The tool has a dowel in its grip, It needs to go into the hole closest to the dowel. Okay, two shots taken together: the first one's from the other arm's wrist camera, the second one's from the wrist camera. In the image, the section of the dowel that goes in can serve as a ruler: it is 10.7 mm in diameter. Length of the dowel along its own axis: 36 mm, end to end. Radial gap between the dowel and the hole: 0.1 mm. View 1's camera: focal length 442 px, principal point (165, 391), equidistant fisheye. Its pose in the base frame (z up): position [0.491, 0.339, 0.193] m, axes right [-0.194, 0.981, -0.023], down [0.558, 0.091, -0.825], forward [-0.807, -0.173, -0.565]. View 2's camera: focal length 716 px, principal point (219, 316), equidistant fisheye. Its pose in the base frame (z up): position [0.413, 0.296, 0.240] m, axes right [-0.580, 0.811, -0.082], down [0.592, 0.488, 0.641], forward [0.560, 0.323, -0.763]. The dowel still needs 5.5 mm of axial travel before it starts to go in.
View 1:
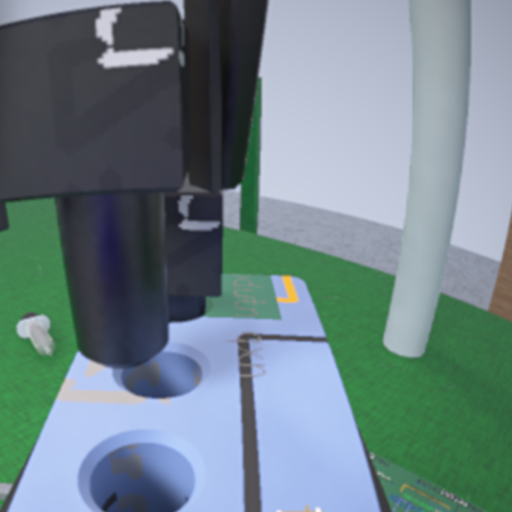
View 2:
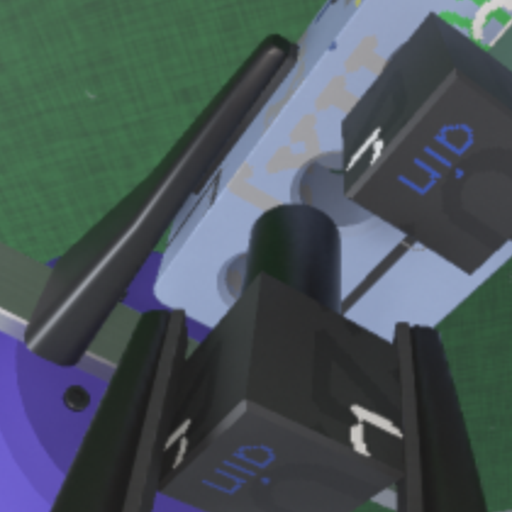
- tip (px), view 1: (124, 351)
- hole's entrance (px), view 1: (161, 367)
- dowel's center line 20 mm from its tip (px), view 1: (107, 179)
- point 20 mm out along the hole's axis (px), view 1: (153, 218)
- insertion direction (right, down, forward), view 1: [0.04, 0.78, 0.62]
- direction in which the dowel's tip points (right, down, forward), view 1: [0.04, 0.78, 0.62]
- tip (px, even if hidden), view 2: (295, 232)
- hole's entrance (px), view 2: (342, 195)
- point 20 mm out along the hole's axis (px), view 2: (344, 304)
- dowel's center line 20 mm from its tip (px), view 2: (286, 353)
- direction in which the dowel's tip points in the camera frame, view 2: [0.12, -0.68, 0.72]
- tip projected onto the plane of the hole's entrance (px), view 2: (297, 206)
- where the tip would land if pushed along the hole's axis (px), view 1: (128, 388)
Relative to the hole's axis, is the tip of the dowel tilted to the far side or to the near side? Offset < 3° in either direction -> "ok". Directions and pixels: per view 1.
ok
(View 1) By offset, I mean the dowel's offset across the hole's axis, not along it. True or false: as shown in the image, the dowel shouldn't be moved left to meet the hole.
True
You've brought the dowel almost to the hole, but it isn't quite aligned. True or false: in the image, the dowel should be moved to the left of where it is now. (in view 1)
False
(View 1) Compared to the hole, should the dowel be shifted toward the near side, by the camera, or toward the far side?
Toward the far side, 3.9 mm.
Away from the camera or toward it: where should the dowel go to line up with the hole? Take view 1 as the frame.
Away from it
